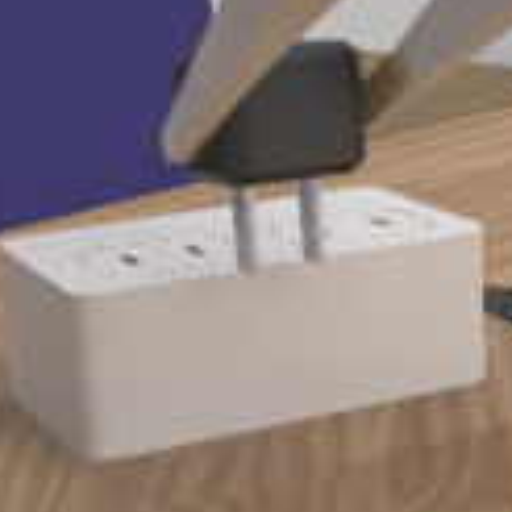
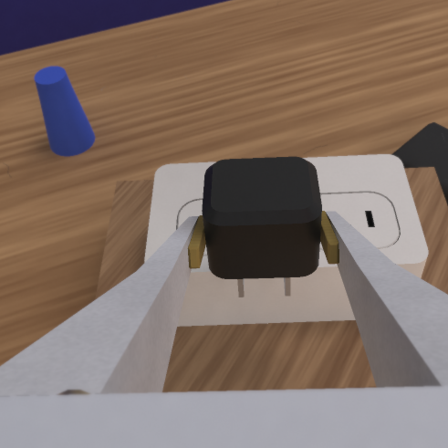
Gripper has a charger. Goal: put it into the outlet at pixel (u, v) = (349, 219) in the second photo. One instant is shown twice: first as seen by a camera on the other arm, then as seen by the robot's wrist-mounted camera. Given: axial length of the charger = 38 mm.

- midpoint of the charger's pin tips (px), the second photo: [264, 288]
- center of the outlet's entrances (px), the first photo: [350, 226]
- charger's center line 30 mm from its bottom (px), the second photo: [261, 209]
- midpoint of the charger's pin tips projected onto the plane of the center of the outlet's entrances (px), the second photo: [264, 292]
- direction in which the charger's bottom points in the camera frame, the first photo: [0.05, 0.99, 0.16]
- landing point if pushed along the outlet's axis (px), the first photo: [282, 276]
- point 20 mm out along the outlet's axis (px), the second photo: [355, 173]
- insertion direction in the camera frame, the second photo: [0.06, 0.68, 0.73]
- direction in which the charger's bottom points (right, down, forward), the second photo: [0.06, 0.75, 0.66]
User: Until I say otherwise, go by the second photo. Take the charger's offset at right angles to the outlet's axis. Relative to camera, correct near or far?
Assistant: Far
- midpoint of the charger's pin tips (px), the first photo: [282, 267]
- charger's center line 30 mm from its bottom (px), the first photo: [269, 93]
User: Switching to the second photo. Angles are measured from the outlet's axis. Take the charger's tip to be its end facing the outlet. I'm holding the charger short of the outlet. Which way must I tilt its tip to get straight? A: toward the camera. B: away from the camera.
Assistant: B
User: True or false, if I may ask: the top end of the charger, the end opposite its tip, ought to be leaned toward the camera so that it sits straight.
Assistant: True
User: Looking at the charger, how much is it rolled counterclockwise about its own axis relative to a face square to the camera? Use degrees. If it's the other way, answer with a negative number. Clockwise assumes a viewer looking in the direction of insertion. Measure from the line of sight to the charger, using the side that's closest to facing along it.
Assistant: 0
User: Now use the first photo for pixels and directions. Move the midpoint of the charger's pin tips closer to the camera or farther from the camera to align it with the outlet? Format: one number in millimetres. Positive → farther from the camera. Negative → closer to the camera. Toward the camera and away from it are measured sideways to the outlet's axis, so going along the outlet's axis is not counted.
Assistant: 35
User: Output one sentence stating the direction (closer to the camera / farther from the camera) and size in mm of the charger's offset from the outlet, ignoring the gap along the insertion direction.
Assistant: The charger is 35 mm closer to the camera.
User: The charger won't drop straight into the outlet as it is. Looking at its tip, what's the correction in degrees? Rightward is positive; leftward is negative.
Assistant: -3°
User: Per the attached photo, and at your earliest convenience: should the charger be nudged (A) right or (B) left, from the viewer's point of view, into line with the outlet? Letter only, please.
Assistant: A
